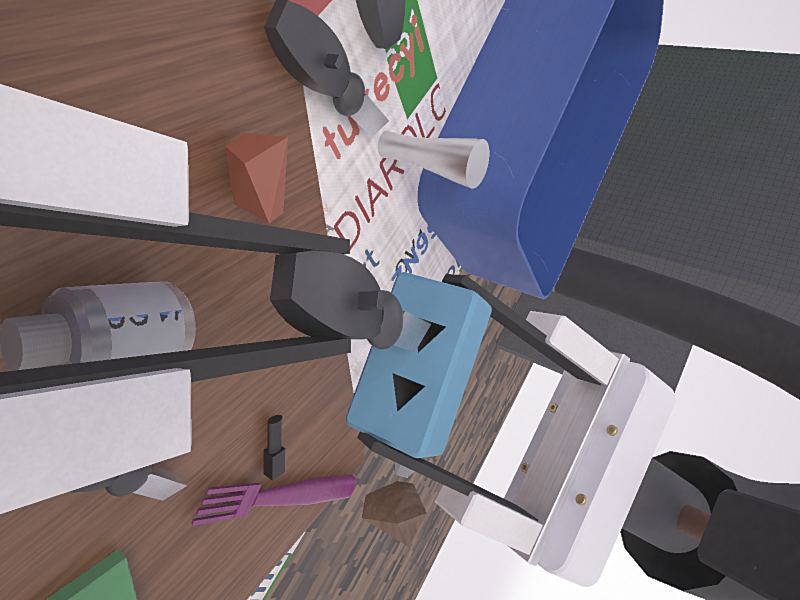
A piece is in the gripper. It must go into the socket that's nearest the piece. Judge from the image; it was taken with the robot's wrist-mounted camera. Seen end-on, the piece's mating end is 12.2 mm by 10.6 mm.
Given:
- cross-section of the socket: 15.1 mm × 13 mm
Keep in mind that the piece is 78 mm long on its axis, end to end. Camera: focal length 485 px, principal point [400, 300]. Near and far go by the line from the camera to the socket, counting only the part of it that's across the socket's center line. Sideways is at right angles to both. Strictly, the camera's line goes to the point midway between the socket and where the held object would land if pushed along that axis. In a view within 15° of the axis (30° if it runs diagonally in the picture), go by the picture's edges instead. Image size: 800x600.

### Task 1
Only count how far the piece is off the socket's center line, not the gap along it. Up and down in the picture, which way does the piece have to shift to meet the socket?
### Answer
Up

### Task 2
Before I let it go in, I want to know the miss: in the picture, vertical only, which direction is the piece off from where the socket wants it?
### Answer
Down

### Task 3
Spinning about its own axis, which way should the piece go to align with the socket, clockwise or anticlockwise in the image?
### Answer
It should go clockwise.
